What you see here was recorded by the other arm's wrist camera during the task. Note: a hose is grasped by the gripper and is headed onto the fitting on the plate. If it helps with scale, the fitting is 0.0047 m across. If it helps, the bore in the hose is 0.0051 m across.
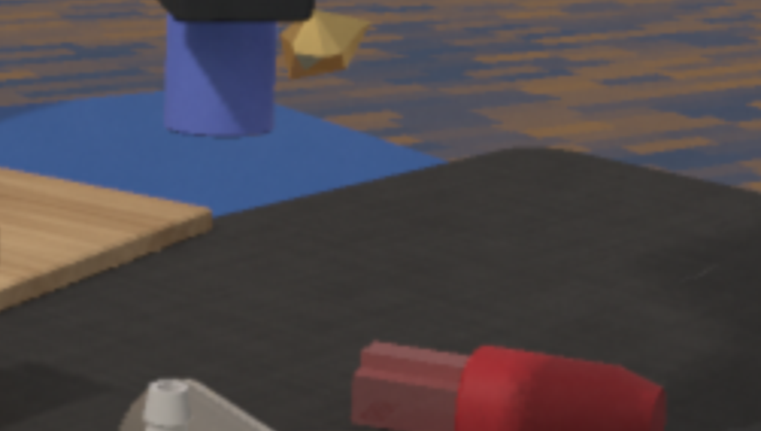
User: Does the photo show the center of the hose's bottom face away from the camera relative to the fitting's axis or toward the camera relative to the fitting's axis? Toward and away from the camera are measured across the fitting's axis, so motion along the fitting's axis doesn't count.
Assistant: away

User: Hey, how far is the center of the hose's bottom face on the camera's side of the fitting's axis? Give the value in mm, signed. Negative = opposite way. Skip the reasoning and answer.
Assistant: -1.8

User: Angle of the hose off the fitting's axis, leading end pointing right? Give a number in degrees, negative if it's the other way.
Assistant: 1

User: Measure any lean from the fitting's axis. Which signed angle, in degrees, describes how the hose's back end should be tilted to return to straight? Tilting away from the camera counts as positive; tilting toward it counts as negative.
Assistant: -4°

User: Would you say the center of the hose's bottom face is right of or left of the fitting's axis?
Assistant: right

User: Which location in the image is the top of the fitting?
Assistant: (168, 386)

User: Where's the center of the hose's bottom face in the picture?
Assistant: (218, 129)

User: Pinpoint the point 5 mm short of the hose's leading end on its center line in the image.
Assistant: (220, 77)

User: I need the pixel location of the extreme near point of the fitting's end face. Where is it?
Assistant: (168, 393)

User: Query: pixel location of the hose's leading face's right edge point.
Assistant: (273, 131)

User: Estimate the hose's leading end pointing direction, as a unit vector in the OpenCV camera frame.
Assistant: [-0.03, 1.00, -0.01]

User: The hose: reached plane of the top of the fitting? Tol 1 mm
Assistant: no

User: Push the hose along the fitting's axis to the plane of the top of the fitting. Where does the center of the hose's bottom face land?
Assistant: (207, 382)
